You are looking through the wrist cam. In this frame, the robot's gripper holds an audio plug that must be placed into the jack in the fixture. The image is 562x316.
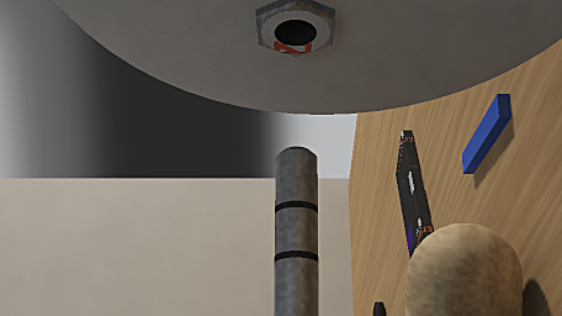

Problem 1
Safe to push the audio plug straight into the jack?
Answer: Yes. It's lined up and straight, so guide it straight in.
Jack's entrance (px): (295, 33)
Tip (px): (296, 153)
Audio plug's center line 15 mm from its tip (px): (296, 247)
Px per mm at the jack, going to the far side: 3.9
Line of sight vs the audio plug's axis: 63.9 deg
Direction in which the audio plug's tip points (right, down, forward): [0.00, -0.97, 0.25]
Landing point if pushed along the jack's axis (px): (296, 33)
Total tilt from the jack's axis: 0.2 deg
